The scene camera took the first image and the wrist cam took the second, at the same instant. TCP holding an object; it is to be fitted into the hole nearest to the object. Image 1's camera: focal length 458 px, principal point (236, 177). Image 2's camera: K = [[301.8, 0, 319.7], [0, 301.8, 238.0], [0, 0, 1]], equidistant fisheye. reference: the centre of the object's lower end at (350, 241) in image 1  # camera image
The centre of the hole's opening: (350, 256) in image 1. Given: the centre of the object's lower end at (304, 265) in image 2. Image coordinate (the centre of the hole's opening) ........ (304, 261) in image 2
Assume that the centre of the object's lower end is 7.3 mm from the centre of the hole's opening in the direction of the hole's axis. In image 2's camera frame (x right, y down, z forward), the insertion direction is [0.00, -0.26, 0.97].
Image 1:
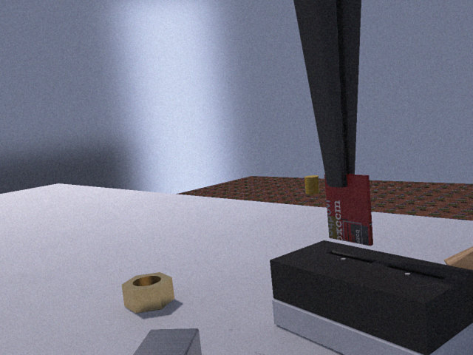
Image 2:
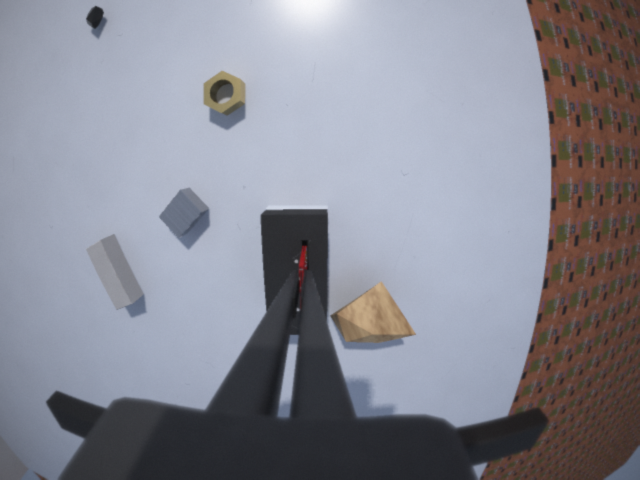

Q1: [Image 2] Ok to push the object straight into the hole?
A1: Yes. It's lined up and straight, so slide it straight in.
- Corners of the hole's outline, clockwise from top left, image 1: (327, 252), (331, 250), (375, 260), (370, 262)
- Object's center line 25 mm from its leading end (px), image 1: (346, 189)
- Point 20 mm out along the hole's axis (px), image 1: (347, 215)
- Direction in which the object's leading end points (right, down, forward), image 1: [0.10, 0.99, 0.14]
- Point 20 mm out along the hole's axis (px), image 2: (303, 273)
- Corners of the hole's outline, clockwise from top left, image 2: (301, 240), (307, 240), (308, 280), (302, 280)
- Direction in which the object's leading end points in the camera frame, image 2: [0.00, -0.26, 0.97]
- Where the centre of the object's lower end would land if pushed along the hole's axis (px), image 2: (305, 261)
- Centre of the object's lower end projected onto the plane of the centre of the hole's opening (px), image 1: (351, 256)
